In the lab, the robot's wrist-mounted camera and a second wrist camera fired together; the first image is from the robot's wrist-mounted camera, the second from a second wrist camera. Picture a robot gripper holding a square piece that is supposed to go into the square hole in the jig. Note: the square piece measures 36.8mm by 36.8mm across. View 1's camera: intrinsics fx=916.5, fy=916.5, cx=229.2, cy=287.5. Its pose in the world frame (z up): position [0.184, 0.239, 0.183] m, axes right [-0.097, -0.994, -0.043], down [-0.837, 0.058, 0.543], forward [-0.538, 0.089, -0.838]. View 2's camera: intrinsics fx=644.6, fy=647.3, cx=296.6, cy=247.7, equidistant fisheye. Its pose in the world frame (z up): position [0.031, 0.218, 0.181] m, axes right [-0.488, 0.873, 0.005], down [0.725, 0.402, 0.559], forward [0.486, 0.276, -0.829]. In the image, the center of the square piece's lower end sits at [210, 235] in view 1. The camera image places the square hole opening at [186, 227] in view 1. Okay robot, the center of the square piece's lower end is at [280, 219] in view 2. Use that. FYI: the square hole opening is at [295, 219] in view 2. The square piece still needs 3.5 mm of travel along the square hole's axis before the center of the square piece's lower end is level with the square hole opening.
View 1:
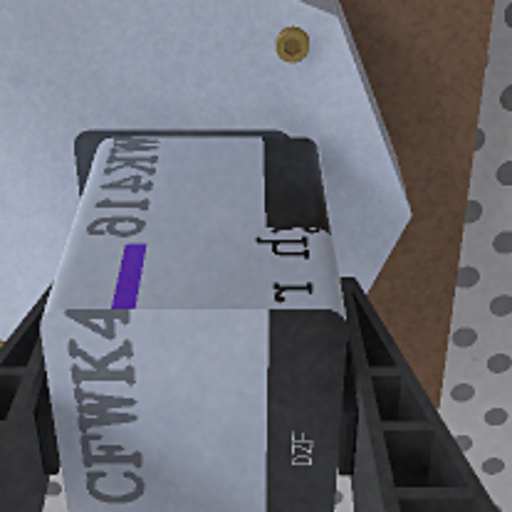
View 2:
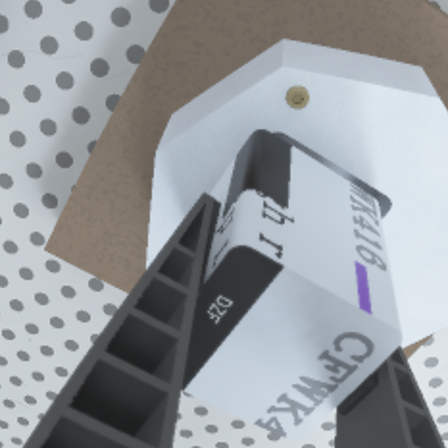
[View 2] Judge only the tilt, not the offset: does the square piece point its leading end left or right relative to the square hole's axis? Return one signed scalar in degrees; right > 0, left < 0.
1

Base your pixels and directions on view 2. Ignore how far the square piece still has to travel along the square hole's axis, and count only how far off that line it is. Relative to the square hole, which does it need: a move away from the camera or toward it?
away

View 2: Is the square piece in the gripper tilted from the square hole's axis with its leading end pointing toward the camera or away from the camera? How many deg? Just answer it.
Away, 1°
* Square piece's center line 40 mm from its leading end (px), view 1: [200, 380]
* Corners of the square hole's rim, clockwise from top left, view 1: [71, 130], [293, 129], [289, 313], [93, 312]
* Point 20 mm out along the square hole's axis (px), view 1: [176, 288]
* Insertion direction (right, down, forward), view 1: [0.04, -0.54, 0.84]
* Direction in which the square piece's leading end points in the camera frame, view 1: [0.02, -0.55, 0.84]
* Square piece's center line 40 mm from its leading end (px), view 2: [273, 322]
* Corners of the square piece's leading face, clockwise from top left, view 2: [257, 124], [383, 203], [299, 301], [181, 235]
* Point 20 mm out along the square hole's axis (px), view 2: [296, 265]
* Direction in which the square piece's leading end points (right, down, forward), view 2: [0.02, -0.55, 0.84]
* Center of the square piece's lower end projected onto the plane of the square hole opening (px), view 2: [280, 212]
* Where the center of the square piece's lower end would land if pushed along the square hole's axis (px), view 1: [211, 225]
